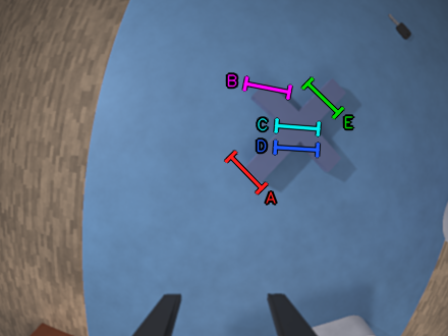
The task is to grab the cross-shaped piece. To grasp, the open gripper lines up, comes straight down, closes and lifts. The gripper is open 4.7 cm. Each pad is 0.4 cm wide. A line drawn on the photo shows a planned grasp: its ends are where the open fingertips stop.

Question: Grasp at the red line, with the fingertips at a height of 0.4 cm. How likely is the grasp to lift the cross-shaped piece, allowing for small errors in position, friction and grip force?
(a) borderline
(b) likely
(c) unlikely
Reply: c
